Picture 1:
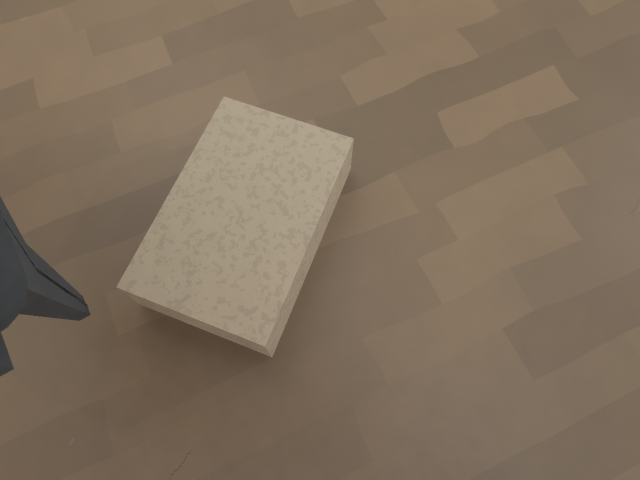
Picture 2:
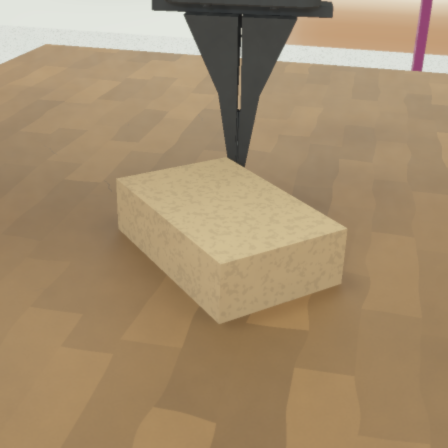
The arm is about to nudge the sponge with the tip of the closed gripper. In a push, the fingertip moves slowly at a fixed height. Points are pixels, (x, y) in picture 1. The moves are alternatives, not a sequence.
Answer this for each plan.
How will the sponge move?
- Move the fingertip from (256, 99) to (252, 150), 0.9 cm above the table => It slides along with almost no turn.
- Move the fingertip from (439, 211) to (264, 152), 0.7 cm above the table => It slides, and turns counterclockwise by about 35° (seen from above).
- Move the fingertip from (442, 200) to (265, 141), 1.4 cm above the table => It slides, and turns counterclockwise by about 35° (seen from above).
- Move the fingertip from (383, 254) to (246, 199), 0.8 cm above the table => It slides, and turns counterclockwise by about 30° (seen from above).
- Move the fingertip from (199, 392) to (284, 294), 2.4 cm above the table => It slides, and turns counterclockwise by about 15° (seen from above).
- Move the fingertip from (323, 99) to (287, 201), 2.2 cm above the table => It slides, and turns clockwise by about 15° (seen from above).
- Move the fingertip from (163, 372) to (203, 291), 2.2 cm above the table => It slides along with almost no turn.
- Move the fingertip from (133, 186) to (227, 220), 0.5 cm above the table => It slides along with almost no turn.
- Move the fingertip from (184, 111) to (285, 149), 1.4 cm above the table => It slides, and turns clockwise by about 30° (seen from above).
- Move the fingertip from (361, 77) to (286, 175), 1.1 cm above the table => It slides along with almost no turn.
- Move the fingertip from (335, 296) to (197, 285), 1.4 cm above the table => It slides, and turns clockwise by about 40° (seen from above).
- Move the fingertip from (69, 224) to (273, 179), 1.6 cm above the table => It slides, and turns clockwise by about 30° (seen from above).
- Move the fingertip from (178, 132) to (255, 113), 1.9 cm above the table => It slides, and turns clockwise by about 15° (seen from above).
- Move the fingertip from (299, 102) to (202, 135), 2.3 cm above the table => It slides, and turns counterclockwise by about 25° (seen from above).
